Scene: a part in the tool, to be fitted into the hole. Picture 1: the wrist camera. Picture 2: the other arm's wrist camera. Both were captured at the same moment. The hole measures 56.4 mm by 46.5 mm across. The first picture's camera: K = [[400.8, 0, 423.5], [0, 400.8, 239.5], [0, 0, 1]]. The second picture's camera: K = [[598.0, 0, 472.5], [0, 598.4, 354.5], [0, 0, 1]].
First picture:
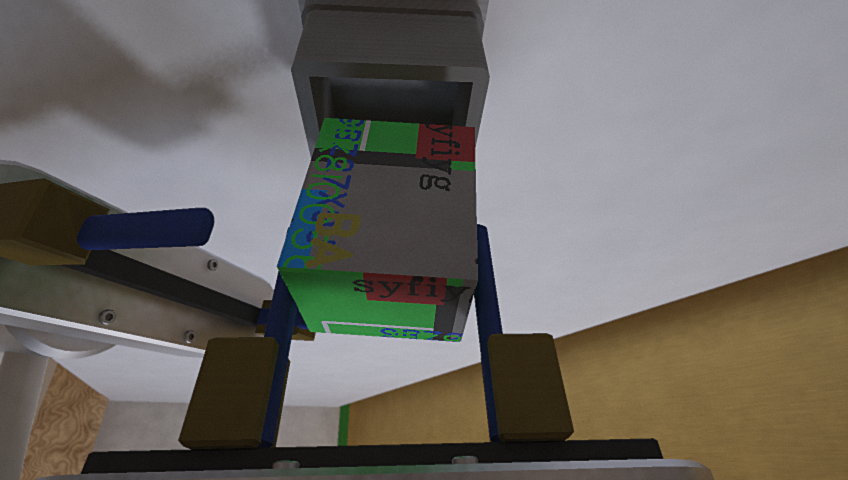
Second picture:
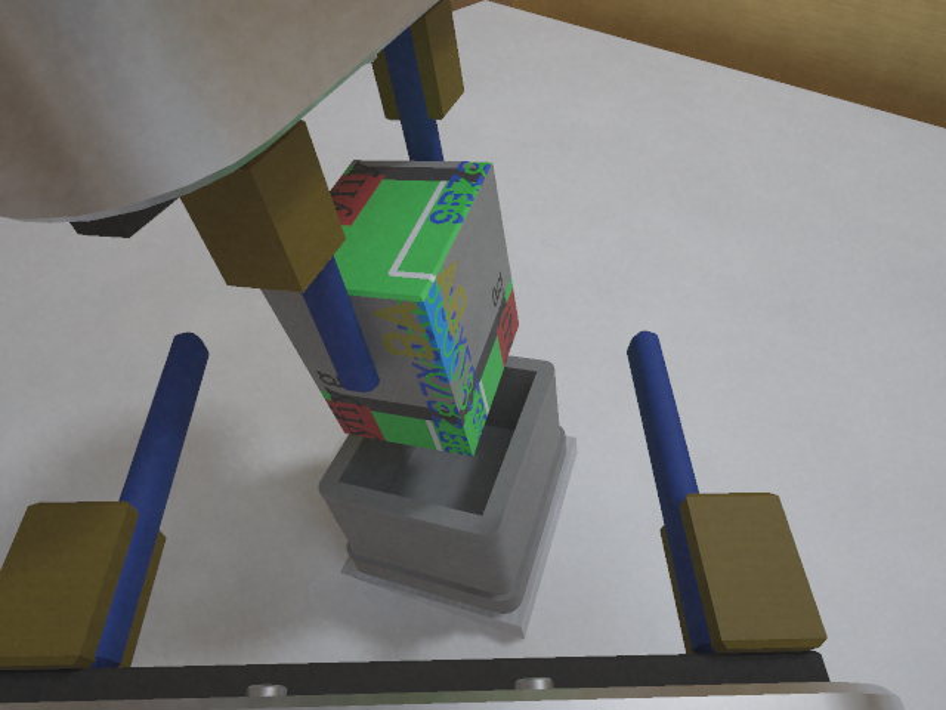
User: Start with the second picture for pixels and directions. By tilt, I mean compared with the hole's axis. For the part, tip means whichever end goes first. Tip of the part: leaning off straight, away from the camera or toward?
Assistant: Away
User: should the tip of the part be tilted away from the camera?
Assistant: no
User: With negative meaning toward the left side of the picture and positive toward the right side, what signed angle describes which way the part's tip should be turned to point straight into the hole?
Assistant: -2.3°
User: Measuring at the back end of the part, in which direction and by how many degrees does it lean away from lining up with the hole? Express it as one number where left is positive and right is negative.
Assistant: +2.3°
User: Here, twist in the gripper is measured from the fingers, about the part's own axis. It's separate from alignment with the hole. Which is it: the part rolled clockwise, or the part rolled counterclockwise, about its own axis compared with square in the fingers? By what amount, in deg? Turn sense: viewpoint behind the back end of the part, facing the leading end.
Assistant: 0.0°
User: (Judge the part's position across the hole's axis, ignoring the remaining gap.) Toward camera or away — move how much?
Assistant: 2.8 mm toward the camera.
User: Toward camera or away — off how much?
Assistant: 2.8 mm away from the camera.
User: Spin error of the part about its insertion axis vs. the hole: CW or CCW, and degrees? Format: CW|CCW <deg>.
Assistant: CCW 1.6
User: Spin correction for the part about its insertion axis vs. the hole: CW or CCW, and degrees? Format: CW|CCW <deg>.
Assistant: CW 1.6
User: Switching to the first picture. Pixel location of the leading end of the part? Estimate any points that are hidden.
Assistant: [400, 164]
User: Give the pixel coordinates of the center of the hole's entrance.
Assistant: [392, 133]
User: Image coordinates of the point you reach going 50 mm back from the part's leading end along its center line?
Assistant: [384, 284]
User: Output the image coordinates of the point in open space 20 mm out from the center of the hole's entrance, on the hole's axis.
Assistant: [391, 169]
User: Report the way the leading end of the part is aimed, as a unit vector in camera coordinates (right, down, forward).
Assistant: [0.06, -0.81, 0.58]
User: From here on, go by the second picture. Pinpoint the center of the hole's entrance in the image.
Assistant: [442, 423]
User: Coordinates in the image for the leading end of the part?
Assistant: [436, 378]
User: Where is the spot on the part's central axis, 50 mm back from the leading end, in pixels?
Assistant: [391, 247]
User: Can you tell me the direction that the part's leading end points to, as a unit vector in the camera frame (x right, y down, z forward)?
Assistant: [0.17, 0.66, 0.74]
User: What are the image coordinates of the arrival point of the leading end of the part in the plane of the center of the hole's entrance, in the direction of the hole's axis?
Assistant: [446, 415]
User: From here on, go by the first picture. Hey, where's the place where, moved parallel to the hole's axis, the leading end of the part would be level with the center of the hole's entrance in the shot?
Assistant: [401, 133]
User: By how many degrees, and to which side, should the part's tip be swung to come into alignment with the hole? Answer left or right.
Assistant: 4.9 degrees, left
